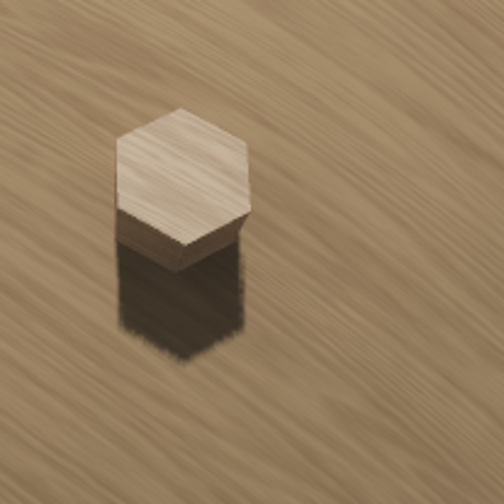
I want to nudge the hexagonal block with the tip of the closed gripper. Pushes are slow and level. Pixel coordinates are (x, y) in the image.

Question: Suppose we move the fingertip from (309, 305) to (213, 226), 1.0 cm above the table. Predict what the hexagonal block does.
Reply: It slides along with almost no turn.
